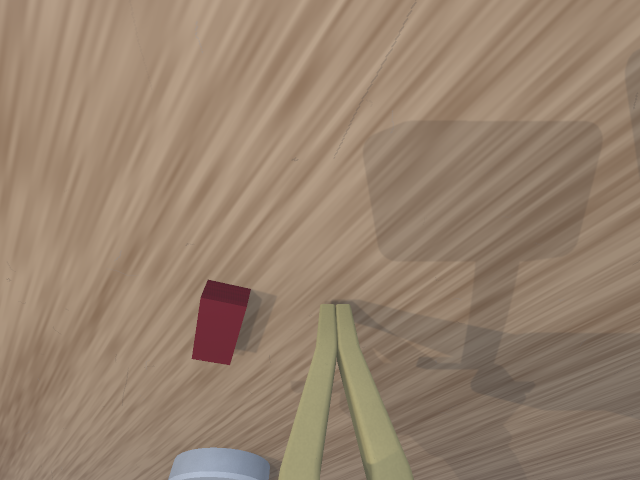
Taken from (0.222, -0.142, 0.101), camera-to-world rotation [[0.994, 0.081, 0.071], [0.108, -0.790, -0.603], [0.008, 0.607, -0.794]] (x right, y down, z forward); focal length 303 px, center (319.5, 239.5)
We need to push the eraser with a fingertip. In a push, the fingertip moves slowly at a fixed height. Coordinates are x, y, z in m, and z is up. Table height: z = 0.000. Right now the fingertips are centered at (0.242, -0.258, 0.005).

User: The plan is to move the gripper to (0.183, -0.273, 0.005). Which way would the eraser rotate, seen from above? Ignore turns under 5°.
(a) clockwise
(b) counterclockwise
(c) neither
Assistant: b
